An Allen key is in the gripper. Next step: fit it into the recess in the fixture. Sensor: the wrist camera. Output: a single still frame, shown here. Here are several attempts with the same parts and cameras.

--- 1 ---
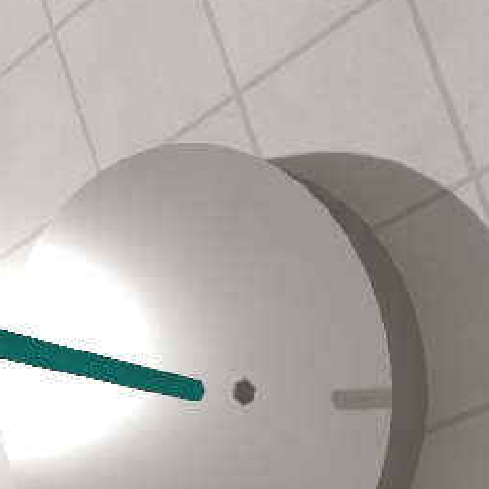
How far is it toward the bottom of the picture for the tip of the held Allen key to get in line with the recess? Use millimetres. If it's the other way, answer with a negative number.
0.1
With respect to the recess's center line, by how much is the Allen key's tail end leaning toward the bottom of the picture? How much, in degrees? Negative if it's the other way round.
-8.1
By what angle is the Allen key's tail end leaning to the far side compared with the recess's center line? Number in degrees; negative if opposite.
0.7
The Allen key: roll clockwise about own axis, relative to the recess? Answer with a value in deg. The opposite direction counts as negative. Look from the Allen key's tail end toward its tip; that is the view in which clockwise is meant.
18.6

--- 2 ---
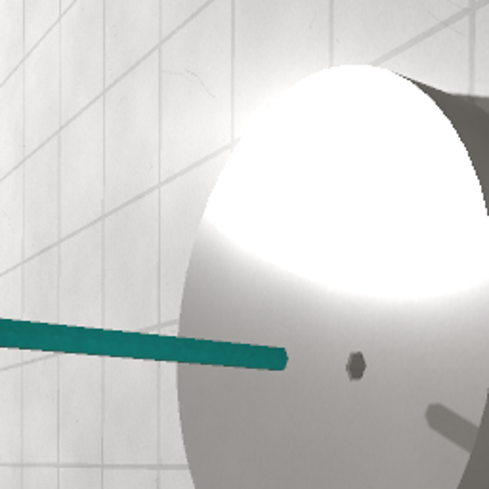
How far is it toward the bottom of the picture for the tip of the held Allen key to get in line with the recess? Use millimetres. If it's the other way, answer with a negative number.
0.0
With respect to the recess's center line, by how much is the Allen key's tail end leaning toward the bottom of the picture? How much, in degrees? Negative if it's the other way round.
0.0
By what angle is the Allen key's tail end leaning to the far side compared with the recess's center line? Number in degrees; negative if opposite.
0.0

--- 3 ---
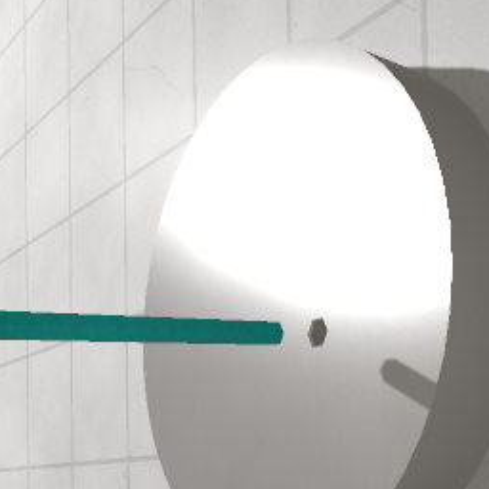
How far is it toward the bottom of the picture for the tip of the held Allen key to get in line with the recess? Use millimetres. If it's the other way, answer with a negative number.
-0.9
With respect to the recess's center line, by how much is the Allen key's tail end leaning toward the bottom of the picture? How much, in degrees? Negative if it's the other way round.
4.2

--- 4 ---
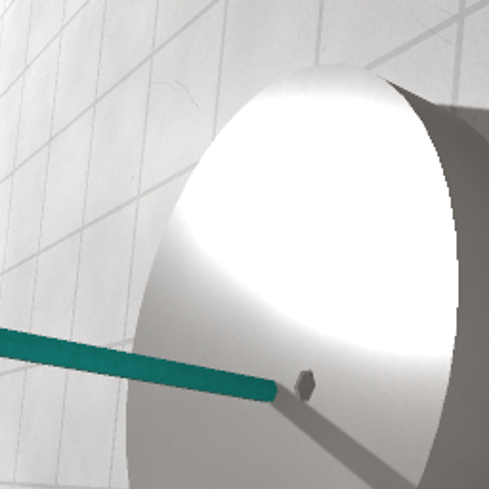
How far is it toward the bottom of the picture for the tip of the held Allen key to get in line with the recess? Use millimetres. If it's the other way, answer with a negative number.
-1.8
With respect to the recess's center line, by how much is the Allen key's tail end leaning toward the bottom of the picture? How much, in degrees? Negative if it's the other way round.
0.2
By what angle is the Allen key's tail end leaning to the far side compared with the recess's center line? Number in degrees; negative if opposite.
-3.0

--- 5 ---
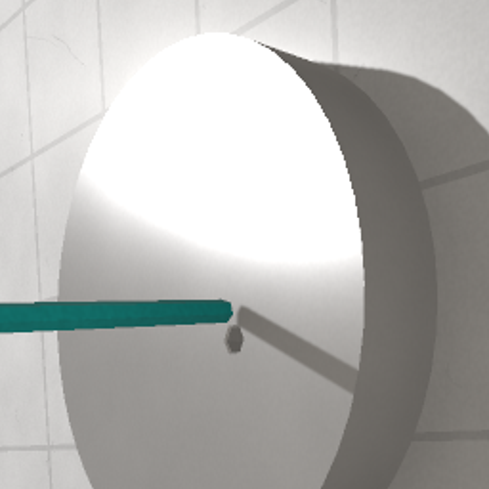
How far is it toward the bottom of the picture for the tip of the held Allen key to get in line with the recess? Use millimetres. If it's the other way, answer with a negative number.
4.6
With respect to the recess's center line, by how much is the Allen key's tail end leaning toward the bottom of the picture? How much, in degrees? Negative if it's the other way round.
4.5
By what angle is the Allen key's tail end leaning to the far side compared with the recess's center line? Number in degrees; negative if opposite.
-10.7

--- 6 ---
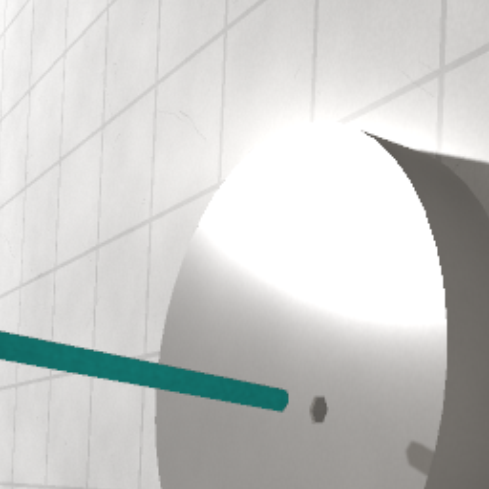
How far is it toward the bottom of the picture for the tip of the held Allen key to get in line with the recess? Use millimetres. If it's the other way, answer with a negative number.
0.9
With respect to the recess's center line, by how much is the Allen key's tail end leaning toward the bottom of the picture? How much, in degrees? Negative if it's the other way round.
-4.2
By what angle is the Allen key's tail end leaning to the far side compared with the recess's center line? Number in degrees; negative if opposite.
1.0

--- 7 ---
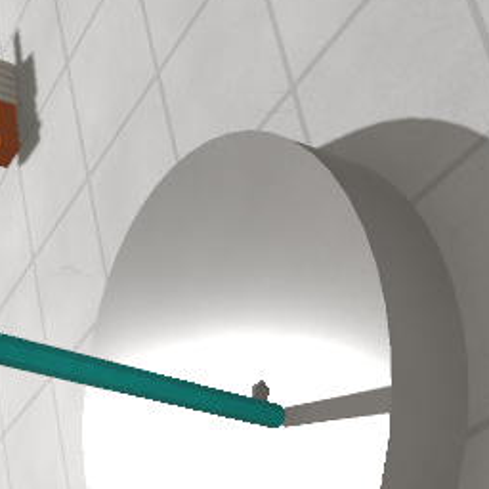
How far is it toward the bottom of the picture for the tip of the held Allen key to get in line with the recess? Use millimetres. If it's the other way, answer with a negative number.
-3.2
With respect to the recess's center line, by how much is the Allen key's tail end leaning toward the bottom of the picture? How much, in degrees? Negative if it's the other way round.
-7.6
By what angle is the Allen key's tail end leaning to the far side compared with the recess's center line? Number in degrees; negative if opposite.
4.6

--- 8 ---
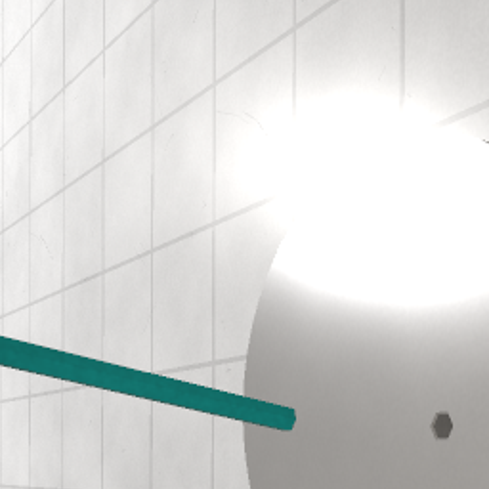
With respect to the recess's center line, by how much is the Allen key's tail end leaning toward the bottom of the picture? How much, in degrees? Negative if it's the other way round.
-9.6
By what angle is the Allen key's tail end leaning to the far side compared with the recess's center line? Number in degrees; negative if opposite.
4.8
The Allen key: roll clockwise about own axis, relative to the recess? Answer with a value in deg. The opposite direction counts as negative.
0.0
